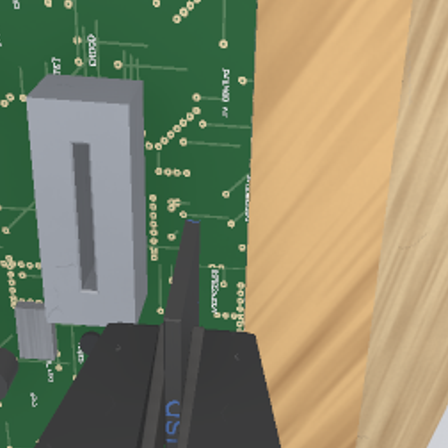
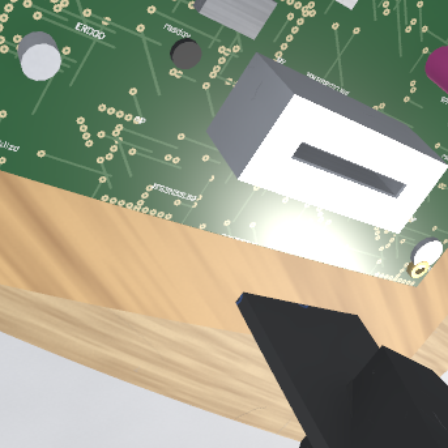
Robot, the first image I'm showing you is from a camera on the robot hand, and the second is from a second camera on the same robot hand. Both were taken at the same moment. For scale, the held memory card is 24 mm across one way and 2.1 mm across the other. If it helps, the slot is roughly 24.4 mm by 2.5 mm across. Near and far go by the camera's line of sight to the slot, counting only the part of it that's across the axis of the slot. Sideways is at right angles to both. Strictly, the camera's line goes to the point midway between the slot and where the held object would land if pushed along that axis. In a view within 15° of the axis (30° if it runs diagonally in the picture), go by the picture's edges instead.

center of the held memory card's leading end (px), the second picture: (299,308)
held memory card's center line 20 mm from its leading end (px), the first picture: (180,360)
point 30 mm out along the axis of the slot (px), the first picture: (39,305)

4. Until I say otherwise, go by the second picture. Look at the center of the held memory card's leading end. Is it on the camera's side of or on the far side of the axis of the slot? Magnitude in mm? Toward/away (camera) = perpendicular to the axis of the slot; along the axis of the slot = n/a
3.3 mm to the far side
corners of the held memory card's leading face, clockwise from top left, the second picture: (242,290), (356,314), (349,323), (234,301)

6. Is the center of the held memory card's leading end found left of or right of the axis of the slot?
left

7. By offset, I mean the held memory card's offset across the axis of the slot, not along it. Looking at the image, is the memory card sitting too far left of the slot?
Yes
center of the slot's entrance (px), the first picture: (84,221)
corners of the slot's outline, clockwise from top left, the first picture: (71,143), (87,144), (96,291), (81,290)
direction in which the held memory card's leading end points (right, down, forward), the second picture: [-0.39, -0.56, 0.73]
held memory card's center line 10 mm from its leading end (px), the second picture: (329,357)
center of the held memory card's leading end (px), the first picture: (192,295)
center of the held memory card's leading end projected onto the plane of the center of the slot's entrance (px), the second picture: (265,254)
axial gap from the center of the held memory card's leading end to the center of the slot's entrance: 13.0 mm
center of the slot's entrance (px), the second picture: (353,172)
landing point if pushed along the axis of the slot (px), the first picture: (200,260)
